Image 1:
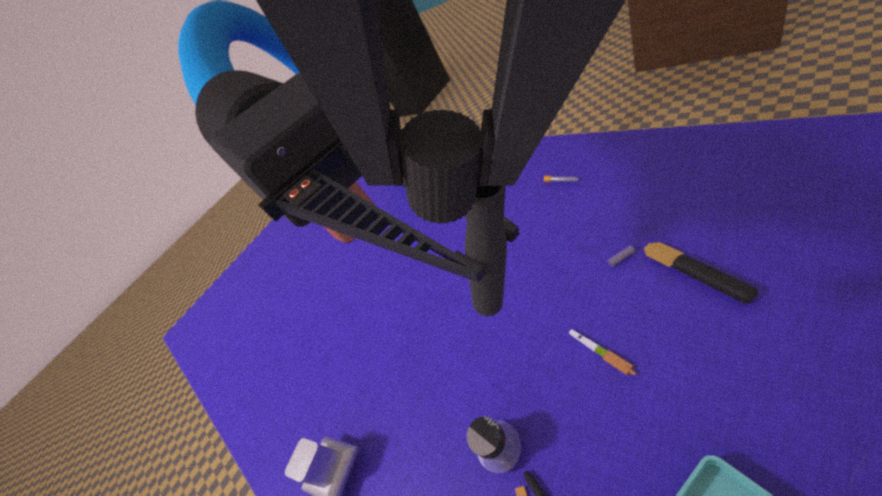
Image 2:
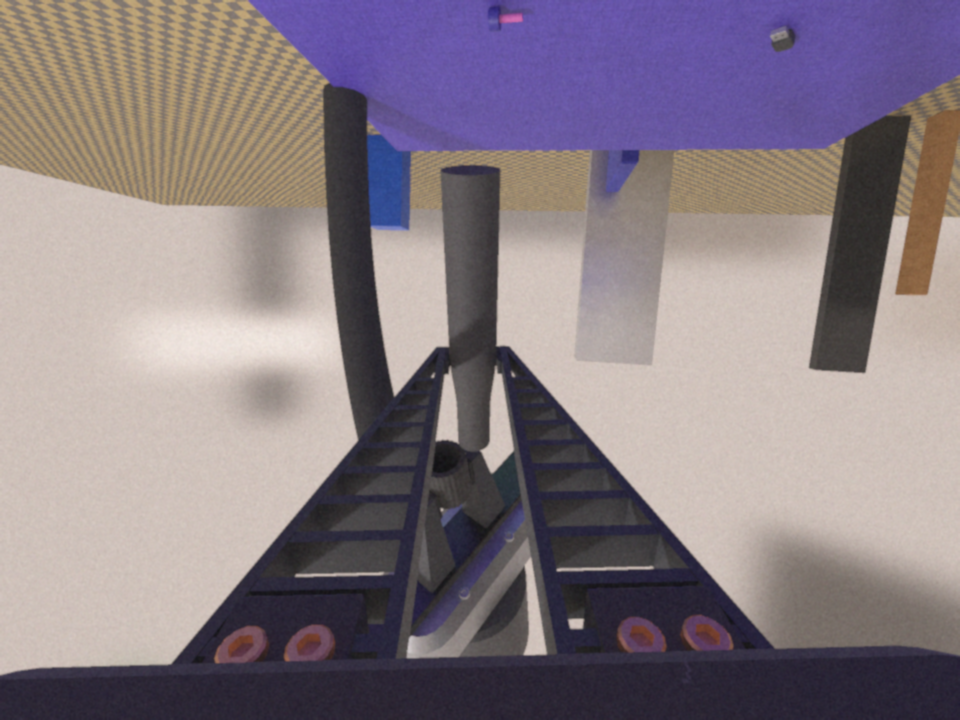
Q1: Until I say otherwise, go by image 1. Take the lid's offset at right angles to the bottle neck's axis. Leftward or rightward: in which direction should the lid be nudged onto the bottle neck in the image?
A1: Rightward

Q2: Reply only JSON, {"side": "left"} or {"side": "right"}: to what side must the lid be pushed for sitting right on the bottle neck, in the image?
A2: {"side": "right"}

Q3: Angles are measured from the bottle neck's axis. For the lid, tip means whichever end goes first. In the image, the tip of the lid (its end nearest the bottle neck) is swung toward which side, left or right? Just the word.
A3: left

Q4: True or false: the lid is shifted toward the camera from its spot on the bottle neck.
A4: True
